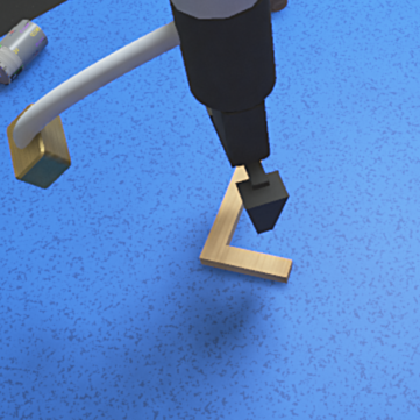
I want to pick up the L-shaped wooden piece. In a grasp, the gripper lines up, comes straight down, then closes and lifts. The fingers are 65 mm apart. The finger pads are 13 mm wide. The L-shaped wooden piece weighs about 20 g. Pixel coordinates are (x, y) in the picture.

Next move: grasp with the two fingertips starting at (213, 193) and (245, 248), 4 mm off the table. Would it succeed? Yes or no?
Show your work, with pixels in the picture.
Way in: a finger hits the L-shaped wooden piece at (238, 248).
Answer: No
